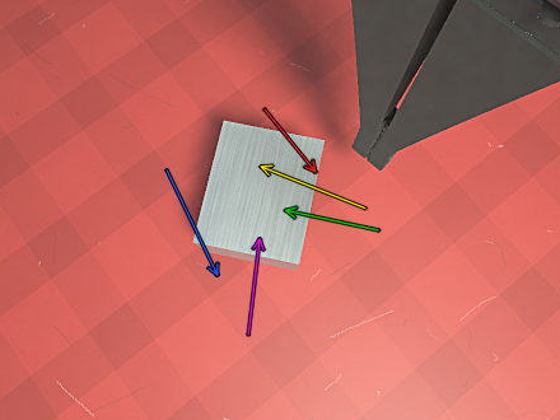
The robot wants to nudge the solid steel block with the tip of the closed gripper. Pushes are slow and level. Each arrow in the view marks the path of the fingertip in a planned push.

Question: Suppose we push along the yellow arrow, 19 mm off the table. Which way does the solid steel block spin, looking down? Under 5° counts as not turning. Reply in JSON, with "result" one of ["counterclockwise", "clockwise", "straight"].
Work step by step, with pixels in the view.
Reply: The push goes from (365, 208) to (261, 166).
In the view, it goes mostly left.
The center of mass is at (262, 199).
The push's line passes above the center of mass.
Pushing left, above the center of mass, turns it counterclockwise.
Answer: {"result": "counterclockwise"}
